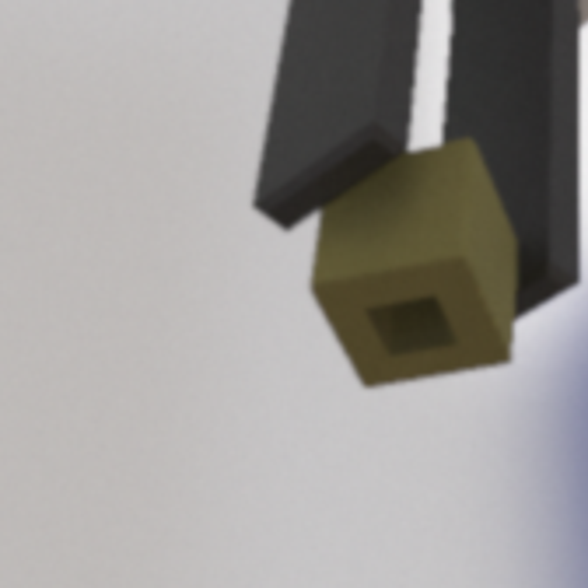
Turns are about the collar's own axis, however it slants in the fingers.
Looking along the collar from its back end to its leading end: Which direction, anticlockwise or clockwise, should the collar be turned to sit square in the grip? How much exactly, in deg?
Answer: 25° clockwise
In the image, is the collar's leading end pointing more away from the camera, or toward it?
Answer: Toward
